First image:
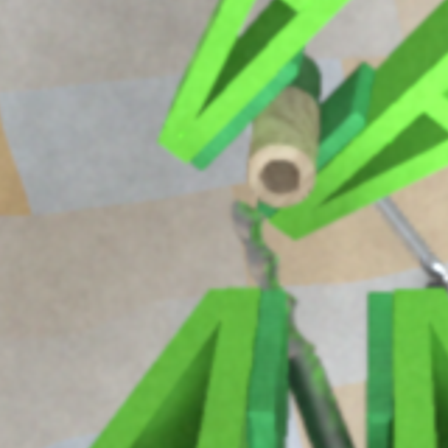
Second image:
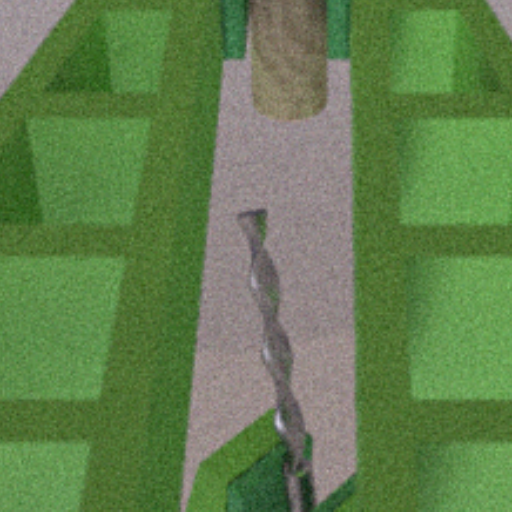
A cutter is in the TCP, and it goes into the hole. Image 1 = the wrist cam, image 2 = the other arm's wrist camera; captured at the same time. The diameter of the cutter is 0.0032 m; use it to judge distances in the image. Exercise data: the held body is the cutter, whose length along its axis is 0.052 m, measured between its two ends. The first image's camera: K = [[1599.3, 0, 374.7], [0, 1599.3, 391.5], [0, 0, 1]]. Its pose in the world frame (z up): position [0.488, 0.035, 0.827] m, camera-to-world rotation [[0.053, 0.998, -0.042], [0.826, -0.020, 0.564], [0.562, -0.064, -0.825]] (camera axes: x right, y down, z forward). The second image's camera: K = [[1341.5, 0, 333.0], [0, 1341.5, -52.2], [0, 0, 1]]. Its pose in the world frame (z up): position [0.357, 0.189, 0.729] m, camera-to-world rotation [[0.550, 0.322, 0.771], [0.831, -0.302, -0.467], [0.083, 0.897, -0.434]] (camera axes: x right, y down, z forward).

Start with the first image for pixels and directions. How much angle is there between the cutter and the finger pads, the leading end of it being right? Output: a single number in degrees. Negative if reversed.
-13
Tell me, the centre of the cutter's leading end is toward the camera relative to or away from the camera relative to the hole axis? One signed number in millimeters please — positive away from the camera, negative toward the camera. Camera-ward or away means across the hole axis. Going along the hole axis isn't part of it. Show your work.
The first image: leading end at (245, 210), hole at (280, 178)
The second image: leading end at (251, 213), hole at (290, 103)
Let g be the gap along the axis, d the offset away from the first image's camera, and s the offset to the right in the first image
s ≈ -3.1 mm
In the first image it looks 3.5 mm out along the axis: 0.48 g + 0.88 d + 0.02 s = 3.5
In the second image it looks 10.7 mm out along the axis: 0.85 g - 0.44 d + 0.29 s = 10.7
Solving: g = 12.3 mm, d = -2.6 mm
=> -2.6
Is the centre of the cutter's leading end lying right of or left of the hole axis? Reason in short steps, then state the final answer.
Leading end at (245, 210), hole at (280, 178)
Gap along the axis ≈ 12.3 mm
Pushed straight in, it lands at (253, 151)
Its miss has a component of 29.8 px left
Scale that way ≈ 9.76 px/mm
Offset = 29.8 / 9.76 = 3.1 mm
=> Left
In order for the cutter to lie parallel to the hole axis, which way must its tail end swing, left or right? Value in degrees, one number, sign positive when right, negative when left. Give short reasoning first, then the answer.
Leading end at (245, 210)
30 mm back along its center line: (305, 374)
If it were straight, that would be at (219, 394)
The difference has a component of 83.0 px right
At about 12.4 px/mm, that's 83.0 / 12.4 = 6.7 mm
Its tail end leans asin(6.7 / 30) = 13° that way, so its leading end points left
=> -13
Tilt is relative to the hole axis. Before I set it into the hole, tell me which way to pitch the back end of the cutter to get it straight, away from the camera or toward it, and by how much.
Away from the camera by 5°
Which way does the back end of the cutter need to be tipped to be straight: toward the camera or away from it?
The back end needs to be tipped away from the camera.
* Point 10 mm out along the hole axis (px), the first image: (275, 226)
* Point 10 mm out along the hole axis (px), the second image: (291, 190)
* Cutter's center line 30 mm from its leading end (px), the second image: (298, 474)
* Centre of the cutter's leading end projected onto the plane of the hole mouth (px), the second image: (248, 107)
